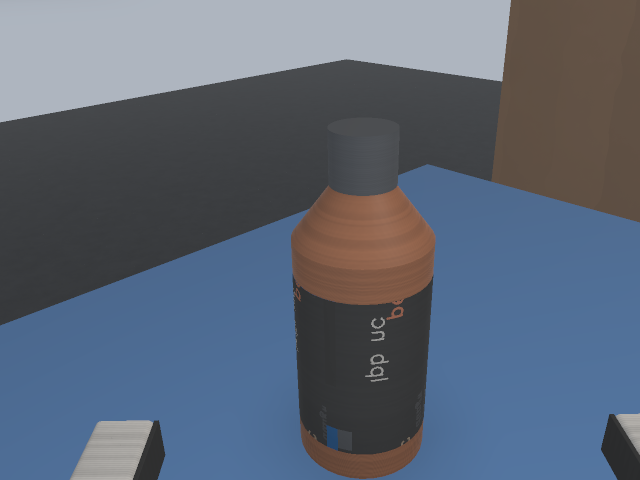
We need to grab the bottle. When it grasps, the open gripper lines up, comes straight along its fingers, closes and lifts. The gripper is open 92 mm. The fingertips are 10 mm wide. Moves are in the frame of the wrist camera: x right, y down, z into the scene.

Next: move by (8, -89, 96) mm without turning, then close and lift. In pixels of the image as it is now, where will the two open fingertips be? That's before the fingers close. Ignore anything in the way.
(251, 111) and (500, 105)

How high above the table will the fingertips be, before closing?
164 mm

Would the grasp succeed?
No.
